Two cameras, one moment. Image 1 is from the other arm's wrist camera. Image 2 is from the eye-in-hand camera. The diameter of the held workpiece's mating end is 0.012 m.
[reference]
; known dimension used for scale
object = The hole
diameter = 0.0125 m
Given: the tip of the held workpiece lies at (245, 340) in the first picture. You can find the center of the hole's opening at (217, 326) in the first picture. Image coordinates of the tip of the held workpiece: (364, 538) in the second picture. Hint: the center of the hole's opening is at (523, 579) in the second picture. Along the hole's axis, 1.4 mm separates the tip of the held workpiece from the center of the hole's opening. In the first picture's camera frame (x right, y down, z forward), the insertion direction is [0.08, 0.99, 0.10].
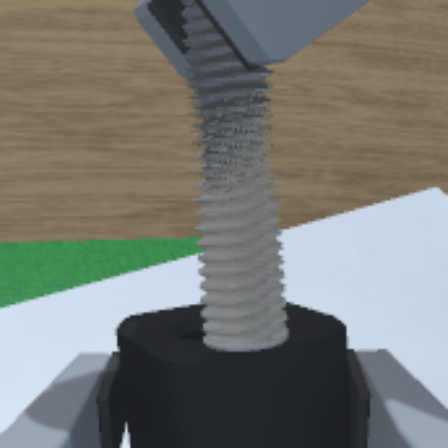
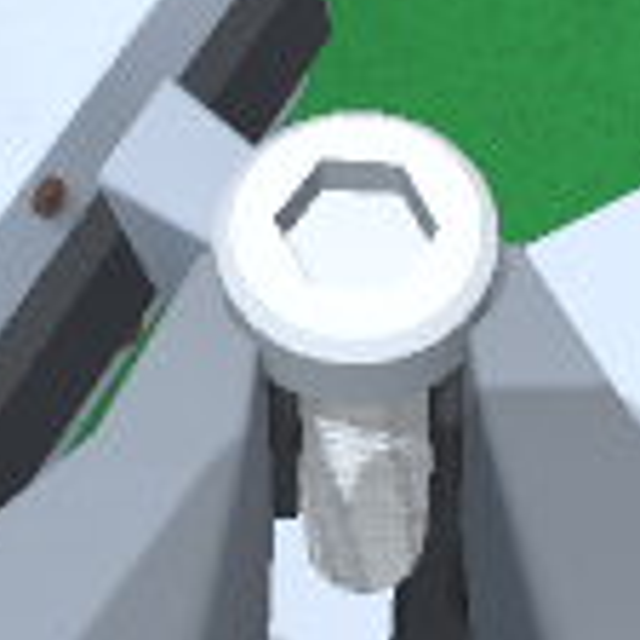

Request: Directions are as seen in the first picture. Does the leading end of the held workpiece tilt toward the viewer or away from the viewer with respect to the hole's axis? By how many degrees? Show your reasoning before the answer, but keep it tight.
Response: If it were straight, the held workpiece would be seen about 75° from end-on
It's seen about 75° from end-on
Its rear end leans 75 - 75 = 0°
Answer: 0°
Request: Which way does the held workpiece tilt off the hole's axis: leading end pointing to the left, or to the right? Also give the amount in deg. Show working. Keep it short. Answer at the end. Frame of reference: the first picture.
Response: Leading end at (245, 340)
30 mm back along its center line: (232, 119)
If it were straight, that would be at (228, 119)
The difference has a component of 4.1 px to the right
At about 7.56 px/mm, that's 4.1 / 7.56 = 0.5 mm
Its rear end leans asin(0.5 / 30) = 1° that way, so its leading end points to the left
Answer: Left, 1°
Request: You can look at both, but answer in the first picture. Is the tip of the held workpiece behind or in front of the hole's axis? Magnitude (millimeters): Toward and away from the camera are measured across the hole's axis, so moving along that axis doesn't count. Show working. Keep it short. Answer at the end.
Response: The first picture: leading end at (245, 340), hole at (217, 326)
The second picture: leading end at (364, 538), hole at (523, 579)
Let g be the gap along the axis, d the offset away from the first picture's camera, and s the offset to the right in the first picture
s ≈ 4.0 mm
In the first picture it looks -2.3 mm out along the axis: 0.97 g + 0.23 d = -2.3
In the second picture it looks -16.2 mm across the axis (right is positive): 0.98 d - 0.19 s = -16.2
Solving: g = 1.4 mm, d = -15.8 mm
Answer: In front, 15.8 mm
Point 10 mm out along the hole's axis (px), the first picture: (211, 263)
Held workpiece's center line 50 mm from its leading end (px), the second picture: (358, 325)
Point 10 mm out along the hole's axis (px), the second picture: (532, 547)
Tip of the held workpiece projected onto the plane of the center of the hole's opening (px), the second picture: (364, 543)
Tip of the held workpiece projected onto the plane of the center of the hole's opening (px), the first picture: (246, 350)
